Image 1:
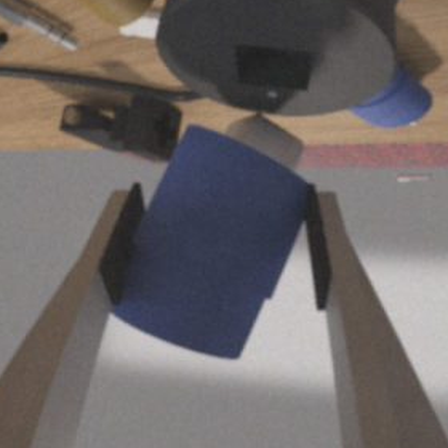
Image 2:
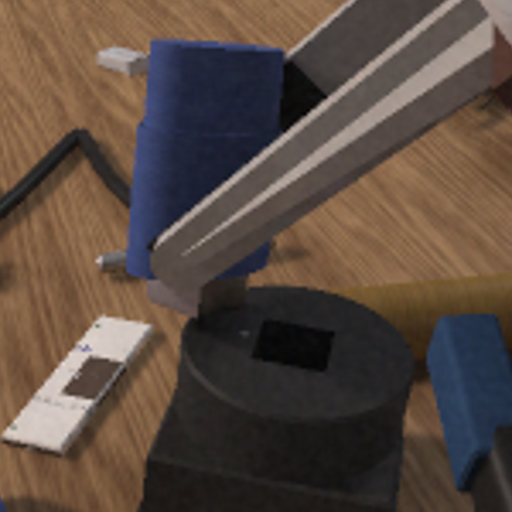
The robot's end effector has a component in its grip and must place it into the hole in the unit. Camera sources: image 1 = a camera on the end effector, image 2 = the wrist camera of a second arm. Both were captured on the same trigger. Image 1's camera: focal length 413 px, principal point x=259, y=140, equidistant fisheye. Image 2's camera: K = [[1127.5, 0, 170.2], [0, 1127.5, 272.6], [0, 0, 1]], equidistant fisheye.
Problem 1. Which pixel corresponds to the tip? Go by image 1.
x=267, y=129

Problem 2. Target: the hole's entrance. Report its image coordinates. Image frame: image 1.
x=273, y=69

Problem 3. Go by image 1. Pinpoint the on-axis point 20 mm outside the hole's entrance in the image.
x=263, y=159

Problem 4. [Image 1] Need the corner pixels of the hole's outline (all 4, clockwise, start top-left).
x=234, y=44, x=316, y=52, x=307, y=91, x=238, y=83

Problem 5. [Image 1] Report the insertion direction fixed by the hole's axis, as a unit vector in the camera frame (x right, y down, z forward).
[0.11, -0.93, 0.36]

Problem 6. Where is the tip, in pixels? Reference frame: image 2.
x=195, y=306

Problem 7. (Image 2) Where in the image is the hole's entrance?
x=293, y=344

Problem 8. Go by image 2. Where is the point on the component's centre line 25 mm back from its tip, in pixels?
x=206, y=191

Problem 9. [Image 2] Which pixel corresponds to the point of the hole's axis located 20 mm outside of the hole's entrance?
x=306, y=264

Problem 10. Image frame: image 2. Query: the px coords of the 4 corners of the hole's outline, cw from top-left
x=263, y=318, x=335, y=332, x=325, y=373, x=250, y=358

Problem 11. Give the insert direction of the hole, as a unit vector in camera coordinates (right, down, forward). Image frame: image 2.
[-0.07, 0.85, 0.52]

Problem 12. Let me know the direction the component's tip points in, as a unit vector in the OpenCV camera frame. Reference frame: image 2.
[-0.09, 0.96, 0.25]

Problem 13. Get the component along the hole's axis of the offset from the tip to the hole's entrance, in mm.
4.6 mm

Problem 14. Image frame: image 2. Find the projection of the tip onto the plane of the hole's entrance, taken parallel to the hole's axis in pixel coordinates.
x=193, y=324

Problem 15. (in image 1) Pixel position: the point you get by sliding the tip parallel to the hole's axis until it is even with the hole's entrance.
x=269, y=113

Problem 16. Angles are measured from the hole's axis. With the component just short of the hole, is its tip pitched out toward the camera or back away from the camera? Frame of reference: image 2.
Out toward the camera

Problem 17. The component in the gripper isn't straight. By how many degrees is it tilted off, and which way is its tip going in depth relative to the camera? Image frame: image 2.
16°, tip toward the camera

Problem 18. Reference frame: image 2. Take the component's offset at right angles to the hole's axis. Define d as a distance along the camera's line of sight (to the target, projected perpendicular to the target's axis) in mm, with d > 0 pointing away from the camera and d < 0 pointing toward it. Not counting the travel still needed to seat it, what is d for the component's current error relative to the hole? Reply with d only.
3.1

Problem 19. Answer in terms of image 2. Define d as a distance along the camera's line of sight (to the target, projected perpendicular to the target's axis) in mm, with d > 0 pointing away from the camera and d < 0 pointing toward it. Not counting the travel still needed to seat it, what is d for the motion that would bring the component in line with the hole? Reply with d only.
-3.1

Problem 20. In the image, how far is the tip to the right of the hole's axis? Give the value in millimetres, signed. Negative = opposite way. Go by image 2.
-21.9

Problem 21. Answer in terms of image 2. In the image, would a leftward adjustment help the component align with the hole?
No

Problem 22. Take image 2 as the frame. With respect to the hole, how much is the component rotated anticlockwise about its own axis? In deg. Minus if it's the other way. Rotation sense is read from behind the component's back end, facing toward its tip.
-31

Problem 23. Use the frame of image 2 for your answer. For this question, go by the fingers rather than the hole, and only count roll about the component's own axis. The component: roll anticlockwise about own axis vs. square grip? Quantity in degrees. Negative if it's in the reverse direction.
-30
